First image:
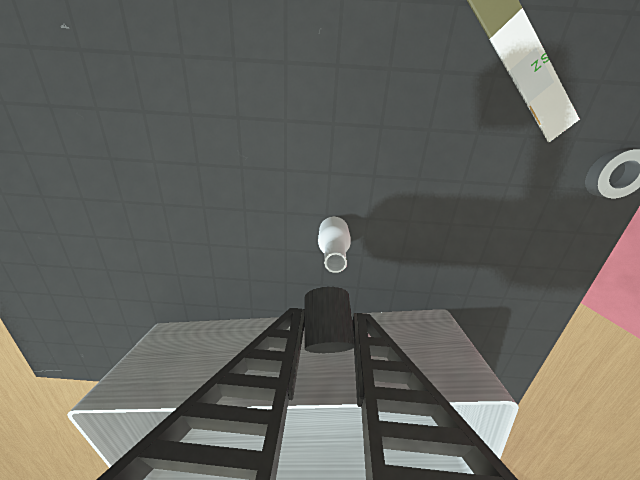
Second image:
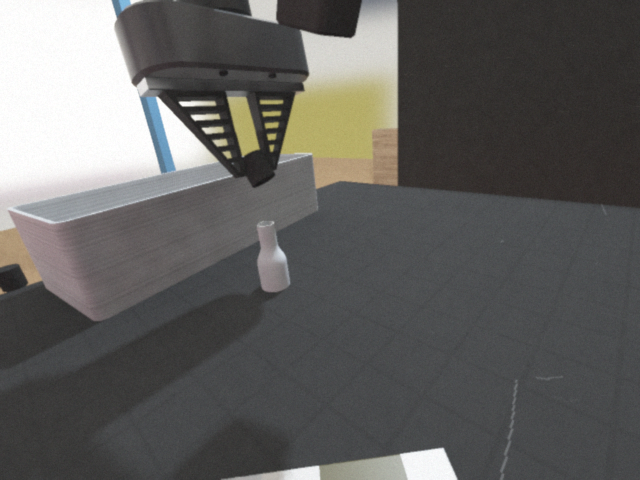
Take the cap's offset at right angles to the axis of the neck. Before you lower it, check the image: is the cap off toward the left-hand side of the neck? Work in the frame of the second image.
No
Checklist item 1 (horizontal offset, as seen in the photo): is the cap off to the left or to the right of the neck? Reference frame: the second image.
Right
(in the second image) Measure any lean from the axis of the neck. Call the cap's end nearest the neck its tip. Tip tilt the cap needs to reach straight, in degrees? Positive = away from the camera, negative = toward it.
+22°
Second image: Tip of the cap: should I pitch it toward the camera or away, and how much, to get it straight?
Away, 22°
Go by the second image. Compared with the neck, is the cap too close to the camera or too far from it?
Too far
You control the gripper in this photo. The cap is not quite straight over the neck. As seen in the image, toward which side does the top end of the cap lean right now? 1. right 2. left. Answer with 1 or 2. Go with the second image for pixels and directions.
2
